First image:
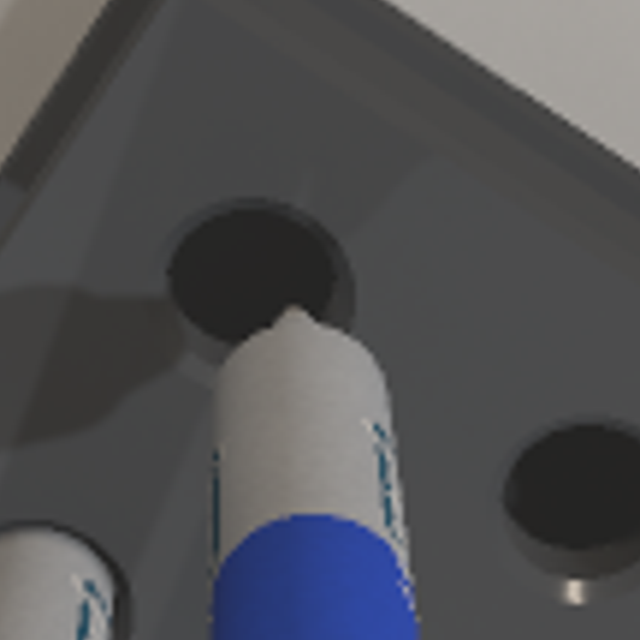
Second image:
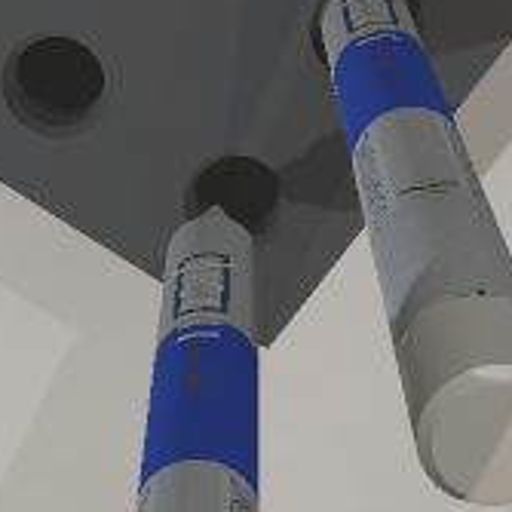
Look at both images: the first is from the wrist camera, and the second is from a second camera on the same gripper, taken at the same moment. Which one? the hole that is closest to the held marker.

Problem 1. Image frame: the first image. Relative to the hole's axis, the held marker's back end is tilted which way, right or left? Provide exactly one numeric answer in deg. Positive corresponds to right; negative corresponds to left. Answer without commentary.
1
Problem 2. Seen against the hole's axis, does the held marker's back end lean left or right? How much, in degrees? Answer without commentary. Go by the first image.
1 degree right
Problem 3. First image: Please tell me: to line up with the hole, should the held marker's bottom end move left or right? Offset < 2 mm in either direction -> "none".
left
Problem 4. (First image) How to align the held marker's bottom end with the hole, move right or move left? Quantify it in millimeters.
3.1 mm left
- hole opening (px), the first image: (251, 298)
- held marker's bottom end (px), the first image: (294, 315)
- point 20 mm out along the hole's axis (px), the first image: (246, 407)
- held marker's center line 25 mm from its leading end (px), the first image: (302, 456)
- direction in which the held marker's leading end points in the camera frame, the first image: [-0.04, -0.42, 0.91]
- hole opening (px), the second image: (237, 201)
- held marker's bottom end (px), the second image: (215, 208)
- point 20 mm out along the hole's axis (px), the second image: (240, 259)
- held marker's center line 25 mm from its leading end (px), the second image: (211, 284)
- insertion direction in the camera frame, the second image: [0.02, -0.43, 0.90]
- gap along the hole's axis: 2.9 mm
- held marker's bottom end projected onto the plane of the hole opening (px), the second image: (215, 200)
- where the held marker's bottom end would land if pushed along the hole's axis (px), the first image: (294, 300)
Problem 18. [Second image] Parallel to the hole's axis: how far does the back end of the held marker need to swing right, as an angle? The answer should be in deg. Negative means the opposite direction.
1
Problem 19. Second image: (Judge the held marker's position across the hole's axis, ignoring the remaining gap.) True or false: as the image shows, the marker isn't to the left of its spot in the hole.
False
